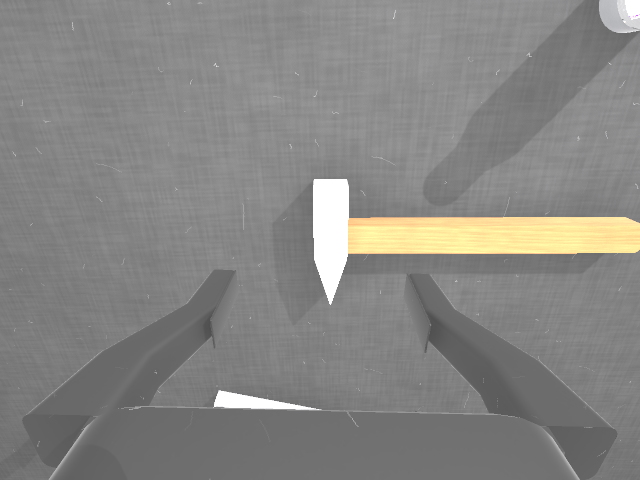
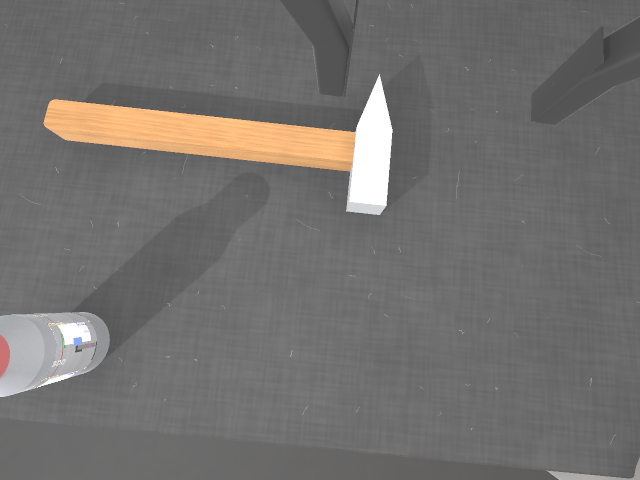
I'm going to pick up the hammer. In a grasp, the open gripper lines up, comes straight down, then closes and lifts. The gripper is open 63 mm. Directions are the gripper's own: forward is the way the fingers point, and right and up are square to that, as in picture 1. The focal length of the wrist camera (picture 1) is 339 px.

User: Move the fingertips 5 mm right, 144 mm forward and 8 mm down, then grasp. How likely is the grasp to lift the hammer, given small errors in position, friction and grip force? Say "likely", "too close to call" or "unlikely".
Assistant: likely
